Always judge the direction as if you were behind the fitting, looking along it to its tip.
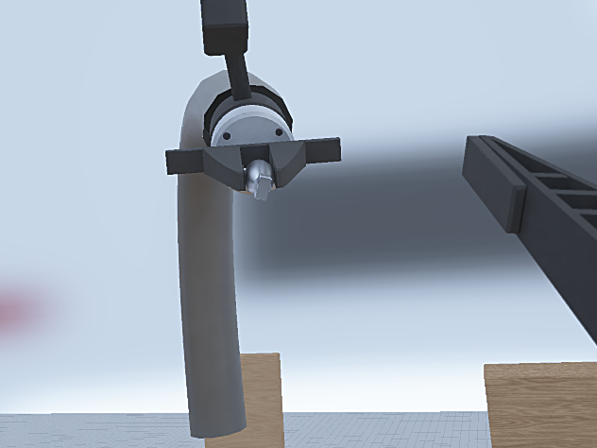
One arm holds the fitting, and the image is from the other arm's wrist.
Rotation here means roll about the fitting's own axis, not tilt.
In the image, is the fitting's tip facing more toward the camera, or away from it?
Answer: Toward

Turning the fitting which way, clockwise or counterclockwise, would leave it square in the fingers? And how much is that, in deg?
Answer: 18° clockwise
